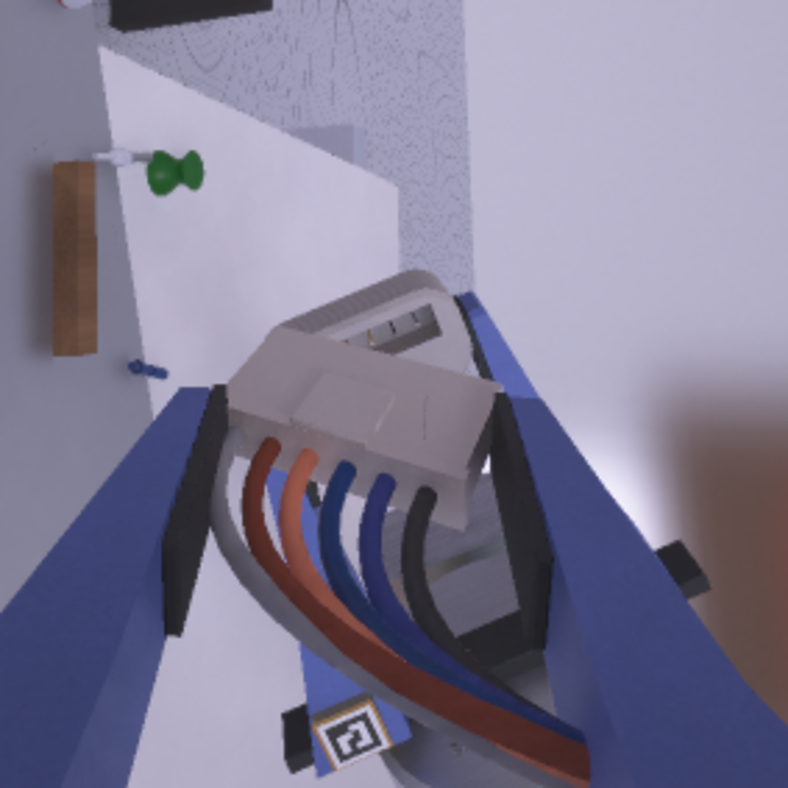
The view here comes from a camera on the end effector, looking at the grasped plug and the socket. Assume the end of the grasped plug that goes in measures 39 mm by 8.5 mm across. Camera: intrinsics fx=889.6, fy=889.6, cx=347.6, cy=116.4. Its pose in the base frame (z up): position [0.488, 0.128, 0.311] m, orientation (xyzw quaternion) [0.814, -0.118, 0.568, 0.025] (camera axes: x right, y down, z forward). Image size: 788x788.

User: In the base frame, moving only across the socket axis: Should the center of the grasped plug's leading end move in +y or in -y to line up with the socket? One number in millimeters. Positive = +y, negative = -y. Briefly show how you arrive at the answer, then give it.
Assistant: Move right ≈ -3.0 mm, along [0.43, 0.12, 0.90]
Move away from the camera ≈ 26.3 mm, along [0.05, -0.99, 0.11]
y: -3.0 × 0.12 + 26.3 × -0.99 = -26.4 mm
Answer: -26.4

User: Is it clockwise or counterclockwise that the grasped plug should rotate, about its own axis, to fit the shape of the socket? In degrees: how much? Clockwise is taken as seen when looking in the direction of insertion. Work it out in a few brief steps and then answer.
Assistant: Across its leading end, its midline runs from [279, 345] to [502, 405]
Matched to the socket, that would run from [289, 382] to [494, 363]
So it's rolled about 22° clockwise
Answer: counterclockwise, 22 deg

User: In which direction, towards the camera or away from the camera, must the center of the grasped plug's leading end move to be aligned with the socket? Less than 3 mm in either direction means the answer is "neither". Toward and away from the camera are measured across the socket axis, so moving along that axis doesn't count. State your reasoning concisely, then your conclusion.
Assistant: Leading end at [385, 373], socket at [361, 350]
Gap along the axis ≈ 67.7 mm
Pushed straight in, it lands at [342, 247]
Its miss has a component of 103.5 px towards the camera
Scale that way ≈ 3.94 px/mm
Offset = 103.5 / 3.94 = 26.3 mm
Answer: away

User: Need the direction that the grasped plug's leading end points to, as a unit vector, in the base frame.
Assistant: [0.98, 0.13, 0.12]

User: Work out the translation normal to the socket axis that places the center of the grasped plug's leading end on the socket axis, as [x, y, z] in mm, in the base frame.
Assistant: [0.1, -26.4, 0.2]

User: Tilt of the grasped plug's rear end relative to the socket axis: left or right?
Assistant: left

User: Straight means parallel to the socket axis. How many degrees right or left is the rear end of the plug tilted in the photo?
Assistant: 33° left.

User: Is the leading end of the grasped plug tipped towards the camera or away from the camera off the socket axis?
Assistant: towards

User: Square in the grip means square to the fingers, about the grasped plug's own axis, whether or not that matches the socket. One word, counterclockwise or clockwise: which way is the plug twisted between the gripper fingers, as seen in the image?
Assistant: counterclockwise

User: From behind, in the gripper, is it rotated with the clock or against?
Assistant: against

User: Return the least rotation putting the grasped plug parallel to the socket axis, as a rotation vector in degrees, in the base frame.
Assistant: [-3, 32, -7]
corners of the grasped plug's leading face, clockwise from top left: [278, 324], [503, 382], [500, 427], [281, 365]
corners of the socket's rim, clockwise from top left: [279, 366], [430, 303], [442, 334], [293, 397]
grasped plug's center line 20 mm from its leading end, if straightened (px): [406, 436]
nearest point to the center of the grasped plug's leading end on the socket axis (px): [411, 517]
